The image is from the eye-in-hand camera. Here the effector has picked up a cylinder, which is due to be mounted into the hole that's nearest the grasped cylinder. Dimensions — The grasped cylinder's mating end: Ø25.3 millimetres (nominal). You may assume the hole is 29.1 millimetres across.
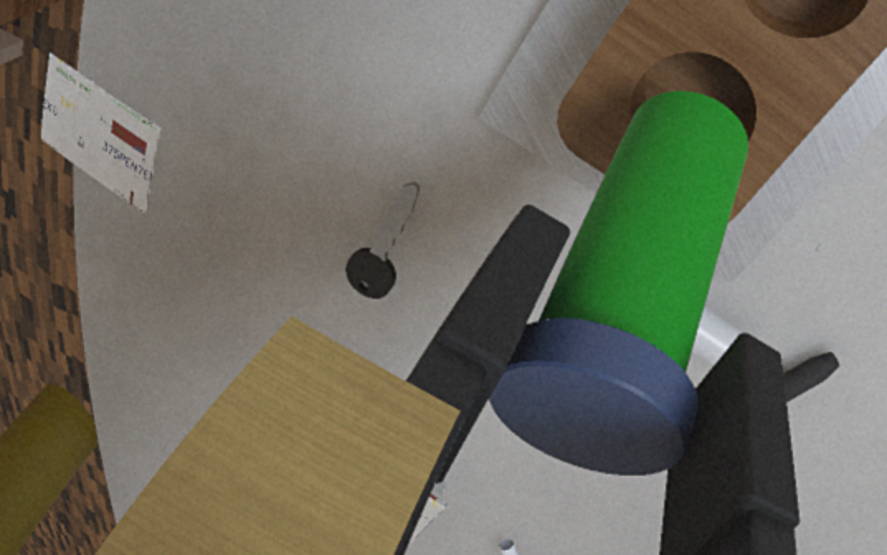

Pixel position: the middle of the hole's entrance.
(693, 112)

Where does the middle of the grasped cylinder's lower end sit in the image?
(690, 135)

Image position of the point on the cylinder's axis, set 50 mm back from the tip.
(623, 315)

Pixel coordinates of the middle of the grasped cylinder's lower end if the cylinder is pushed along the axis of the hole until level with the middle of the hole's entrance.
(697, 114)

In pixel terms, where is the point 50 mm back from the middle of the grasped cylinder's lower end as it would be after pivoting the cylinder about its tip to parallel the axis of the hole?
(658, 243)

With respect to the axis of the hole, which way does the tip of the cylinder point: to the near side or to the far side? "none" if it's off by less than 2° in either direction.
near side

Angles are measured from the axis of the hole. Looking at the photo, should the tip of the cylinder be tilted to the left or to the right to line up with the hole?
To the left.

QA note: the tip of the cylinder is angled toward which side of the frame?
Right
